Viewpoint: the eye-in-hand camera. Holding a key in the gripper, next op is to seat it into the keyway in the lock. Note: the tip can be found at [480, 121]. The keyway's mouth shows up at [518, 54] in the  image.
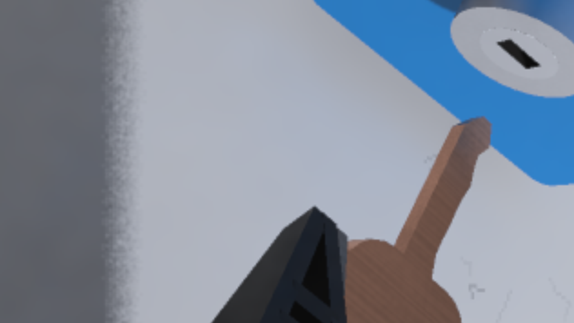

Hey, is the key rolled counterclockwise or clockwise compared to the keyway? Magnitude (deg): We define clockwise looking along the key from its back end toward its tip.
3° clockwise
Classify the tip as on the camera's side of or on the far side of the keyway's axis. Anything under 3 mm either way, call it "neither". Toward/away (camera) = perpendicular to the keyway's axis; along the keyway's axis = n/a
neither
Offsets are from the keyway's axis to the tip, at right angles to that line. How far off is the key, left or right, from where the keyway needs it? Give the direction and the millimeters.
1 mm left
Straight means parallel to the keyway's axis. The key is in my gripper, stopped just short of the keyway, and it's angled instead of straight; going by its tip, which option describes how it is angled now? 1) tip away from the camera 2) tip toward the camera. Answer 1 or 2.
1
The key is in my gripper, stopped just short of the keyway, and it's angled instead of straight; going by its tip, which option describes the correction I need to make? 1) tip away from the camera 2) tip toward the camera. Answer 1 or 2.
2
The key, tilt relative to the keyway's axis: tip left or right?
Right
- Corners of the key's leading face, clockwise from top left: [470, 118], [483, 116], [491, 124], [478, 126]
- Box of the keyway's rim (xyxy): [495, 38, 541, 69]
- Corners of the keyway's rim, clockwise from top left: [495, 42], [510, 38], [541, 65], [526, 69]
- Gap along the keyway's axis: 11 mm
